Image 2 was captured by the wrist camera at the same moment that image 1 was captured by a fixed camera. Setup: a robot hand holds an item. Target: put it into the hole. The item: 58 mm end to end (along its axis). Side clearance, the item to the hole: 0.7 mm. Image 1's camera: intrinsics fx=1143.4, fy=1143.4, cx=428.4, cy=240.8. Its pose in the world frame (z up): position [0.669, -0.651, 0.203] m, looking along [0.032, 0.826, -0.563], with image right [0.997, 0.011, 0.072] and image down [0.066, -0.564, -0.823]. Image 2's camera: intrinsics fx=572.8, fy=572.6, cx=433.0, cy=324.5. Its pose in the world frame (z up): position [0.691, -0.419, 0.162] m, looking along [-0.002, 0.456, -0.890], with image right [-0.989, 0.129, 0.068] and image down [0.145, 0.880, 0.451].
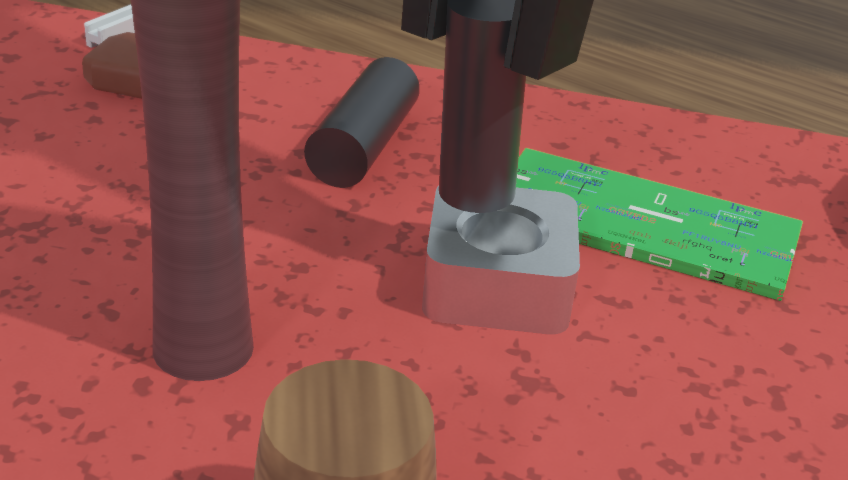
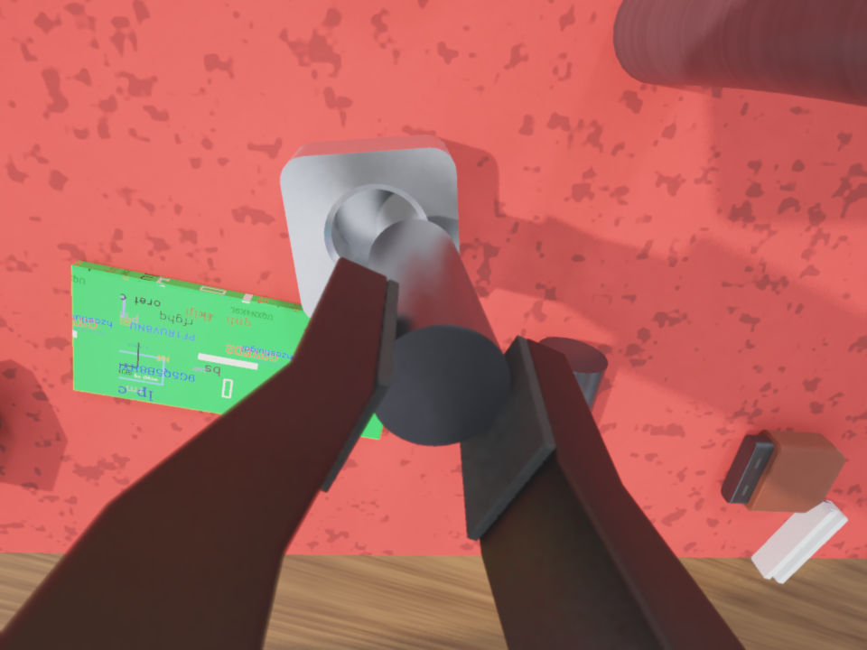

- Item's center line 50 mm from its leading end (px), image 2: (434, 362)
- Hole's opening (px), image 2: (377, 236)
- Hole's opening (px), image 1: (502, 228)
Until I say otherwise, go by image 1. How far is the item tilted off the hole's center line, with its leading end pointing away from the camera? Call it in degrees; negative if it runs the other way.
+1
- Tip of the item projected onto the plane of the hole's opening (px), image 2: (412, 251)
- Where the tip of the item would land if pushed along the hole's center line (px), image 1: (474, 216)
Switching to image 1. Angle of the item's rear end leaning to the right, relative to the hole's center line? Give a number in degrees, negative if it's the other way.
-2
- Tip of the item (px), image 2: (413, 263)
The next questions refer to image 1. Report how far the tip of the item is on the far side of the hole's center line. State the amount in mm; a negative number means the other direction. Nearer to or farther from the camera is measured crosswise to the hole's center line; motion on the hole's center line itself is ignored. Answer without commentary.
+4
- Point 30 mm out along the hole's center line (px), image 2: (374, 281)
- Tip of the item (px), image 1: (476, 191)
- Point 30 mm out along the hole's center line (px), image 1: (514, 138)
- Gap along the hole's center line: 9 mm
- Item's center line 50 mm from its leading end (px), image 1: (487, 32)
